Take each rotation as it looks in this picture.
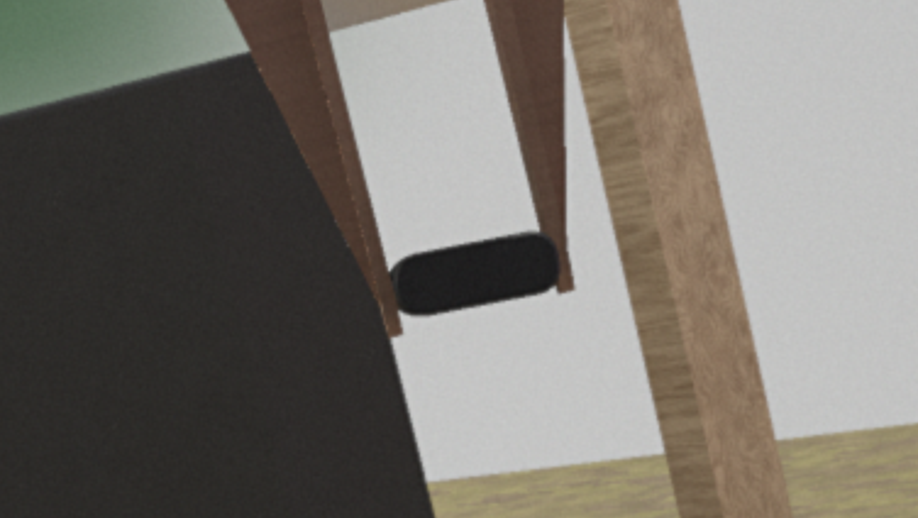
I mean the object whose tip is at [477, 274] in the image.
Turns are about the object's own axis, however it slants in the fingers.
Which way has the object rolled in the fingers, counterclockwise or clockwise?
Clockwise
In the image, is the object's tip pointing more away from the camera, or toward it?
Toward
